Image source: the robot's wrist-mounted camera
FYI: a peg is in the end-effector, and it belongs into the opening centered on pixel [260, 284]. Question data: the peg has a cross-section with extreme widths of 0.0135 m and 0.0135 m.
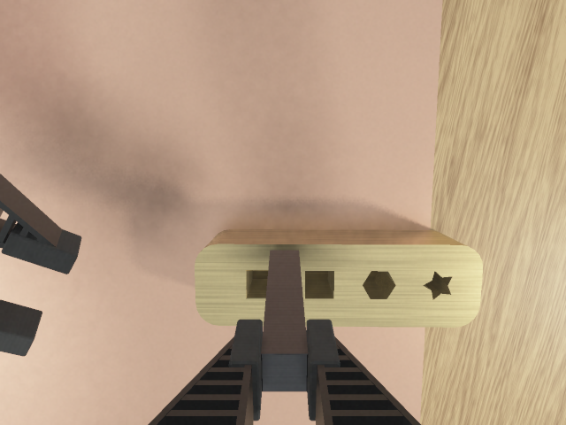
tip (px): (284, 263)
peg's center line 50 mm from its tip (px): (284, 322)
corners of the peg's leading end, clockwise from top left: (270, 250), (299, 250), (298, 276), (270, 276)
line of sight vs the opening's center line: 18 degrees
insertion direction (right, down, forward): [0.01, -0.15, 0.99]
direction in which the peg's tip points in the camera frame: [0.00, -0.32, 0.95]
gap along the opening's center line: 12 mm
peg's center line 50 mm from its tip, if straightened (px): (282, 300)
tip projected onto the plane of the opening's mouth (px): (284, 257)
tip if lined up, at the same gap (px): (258, 292)

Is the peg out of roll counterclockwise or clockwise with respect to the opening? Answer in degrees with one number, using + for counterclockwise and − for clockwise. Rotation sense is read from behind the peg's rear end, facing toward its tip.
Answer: 0

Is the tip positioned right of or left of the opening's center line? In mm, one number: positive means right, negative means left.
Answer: 10

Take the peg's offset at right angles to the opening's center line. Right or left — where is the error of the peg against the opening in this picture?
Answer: Right

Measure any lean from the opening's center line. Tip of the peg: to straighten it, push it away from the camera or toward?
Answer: Away

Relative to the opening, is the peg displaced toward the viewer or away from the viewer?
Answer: Toward the viewer

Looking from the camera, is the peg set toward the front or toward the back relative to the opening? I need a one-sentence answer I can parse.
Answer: It is set toward the front.
